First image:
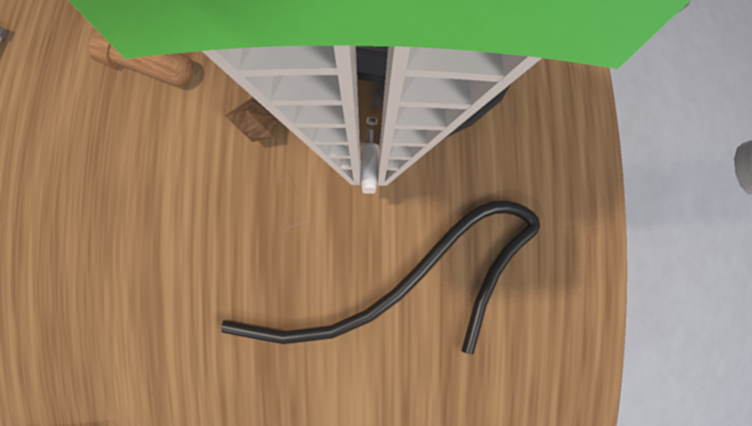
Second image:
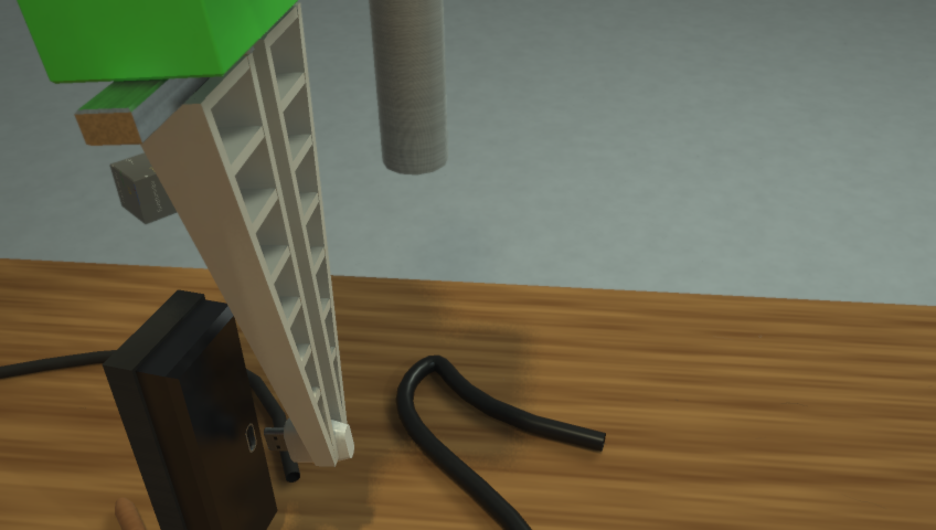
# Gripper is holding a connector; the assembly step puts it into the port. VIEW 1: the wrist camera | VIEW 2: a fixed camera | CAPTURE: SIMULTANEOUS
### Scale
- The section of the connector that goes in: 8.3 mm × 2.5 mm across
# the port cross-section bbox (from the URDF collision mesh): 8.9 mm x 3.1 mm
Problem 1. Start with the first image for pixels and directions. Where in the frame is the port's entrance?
(371, 120)

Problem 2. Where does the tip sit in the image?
(370, 132)

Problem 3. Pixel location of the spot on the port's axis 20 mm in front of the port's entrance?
(363, 167)

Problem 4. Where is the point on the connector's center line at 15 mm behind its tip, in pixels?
(369, 167)

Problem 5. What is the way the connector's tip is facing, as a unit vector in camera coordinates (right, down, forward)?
[0.02, -0.99, 0.17]

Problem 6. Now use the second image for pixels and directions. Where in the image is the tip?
(267, 439)

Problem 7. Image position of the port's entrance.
(251, 437)

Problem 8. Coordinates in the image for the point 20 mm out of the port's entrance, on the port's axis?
(315, 451)

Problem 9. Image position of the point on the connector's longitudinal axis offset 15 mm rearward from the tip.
(317, 440)

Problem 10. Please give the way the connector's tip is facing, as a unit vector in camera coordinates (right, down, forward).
[-0.99, 0.00, 0.15]

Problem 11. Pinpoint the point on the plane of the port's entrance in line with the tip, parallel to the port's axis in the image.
(250, 435)

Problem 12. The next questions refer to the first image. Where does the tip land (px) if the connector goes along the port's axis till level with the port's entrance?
(372, 120)

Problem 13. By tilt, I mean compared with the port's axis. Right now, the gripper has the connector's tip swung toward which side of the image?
Left

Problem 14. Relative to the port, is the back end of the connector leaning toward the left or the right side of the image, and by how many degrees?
Toward the right side, 8 degrees

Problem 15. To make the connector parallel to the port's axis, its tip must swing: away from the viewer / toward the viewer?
Toward

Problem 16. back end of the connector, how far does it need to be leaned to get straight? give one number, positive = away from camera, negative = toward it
+5°

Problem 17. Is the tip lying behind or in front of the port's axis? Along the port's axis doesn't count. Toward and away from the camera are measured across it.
In front
